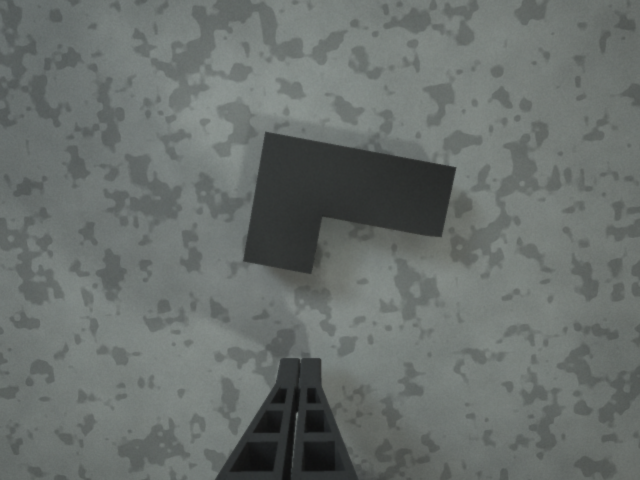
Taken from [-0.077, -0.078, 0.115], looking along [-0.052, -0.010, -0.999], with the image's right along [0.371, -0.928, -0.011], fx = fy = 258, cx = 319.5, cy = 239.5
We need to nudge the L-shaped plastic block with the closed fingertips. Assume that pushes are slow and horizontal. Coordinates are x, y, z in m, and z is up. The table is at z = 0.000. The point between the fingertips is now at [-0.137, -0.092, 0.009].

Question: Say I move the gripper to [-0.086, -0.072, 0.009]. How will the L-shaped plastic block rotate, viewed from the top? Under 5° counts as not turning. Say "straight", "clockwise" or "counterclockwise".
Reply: clockwise

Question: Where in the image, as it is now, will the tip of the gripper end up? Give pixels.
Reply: [302, 240]

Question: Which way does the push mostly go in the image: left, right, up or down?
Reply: up

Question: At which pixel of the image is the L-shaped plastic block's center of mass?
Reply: [335, 199]
